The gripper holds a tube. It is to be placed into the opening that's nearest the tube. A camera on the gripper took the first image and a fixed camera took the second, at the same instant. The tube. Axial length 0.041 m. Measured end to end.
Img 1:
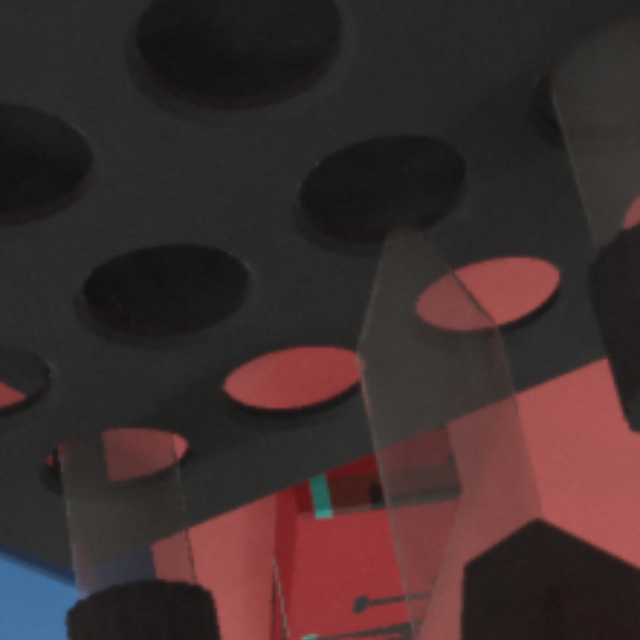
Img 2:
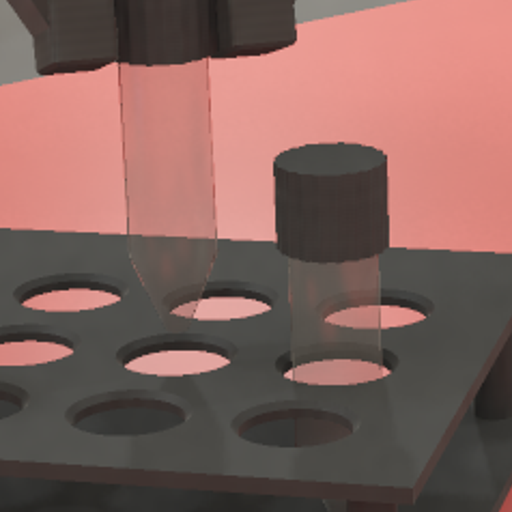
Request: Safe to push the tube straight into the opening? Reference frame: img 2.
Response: Yes. It's lined up and straight, so guide it straight in.
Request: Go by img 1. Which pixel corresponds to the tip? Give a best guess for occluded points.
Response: (403, 237)
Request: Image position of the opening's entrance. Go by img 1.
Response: (387, 199)
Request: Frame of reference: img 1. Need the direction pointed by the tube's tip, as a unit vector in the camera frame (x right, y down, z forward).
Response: [-0.22, -0.91, 0.35]
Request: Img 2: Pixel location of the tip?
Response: (177, 329)
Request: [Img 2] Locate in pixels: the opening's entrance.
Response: (176, 353)
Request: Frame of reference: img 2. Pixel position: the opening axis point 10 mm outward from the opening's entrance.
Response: (172, 267)
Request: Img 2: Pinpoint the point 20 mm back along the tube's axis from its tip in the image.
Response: (168, 154)
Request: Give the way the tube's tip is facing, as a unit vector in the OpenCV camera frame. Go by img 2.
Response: [0.05, 0.96, 0.28]
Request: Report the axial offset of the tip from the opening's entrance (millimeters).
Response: 3.1
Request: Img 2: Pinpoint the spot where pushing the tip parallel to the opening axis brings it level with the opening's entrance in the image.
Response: (178, 355)
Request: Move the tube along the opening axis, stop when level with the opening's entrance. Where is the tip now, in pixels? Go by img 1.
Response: (395, 201)
